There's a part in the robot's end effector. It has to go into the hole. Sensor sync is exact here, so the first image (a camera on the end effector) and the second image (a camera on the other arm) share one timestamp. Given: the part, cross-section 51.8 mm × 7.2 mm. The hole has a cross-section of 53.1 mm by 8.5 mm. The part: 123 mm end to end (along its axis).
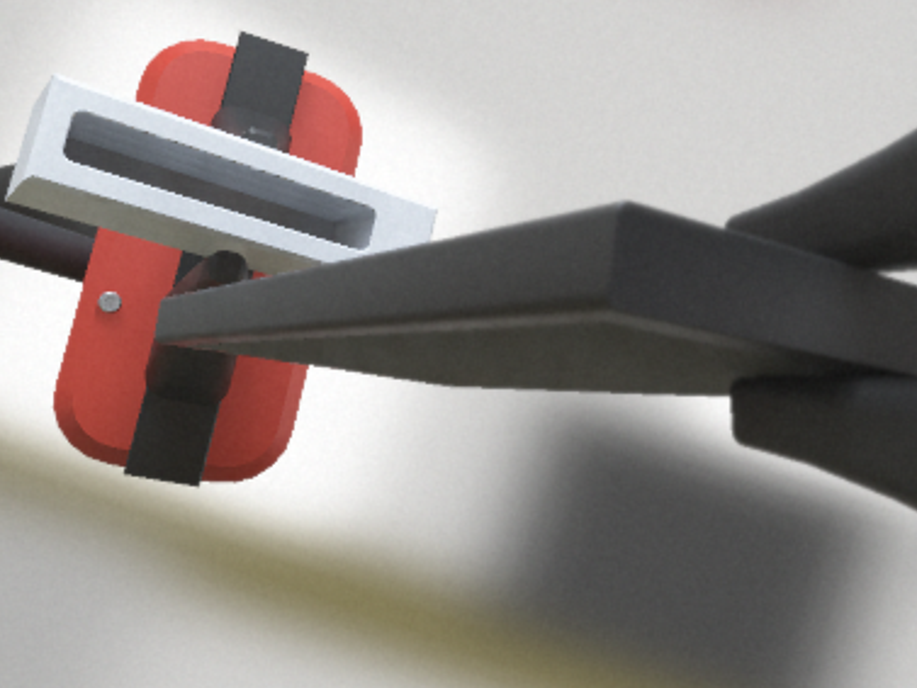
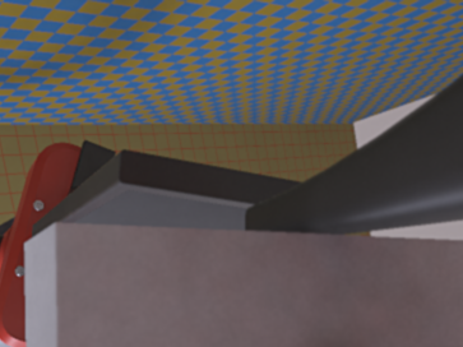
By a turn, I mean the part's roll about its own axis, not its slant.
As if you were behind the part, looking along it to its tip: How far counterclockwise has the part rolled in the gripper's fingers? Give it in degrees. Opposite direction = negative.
-11
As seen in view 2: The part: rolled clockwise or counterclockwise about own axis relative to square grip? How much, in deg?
11° counterclockwise
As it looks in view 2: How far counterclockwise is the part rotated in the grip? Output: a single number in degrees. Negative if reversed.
+11
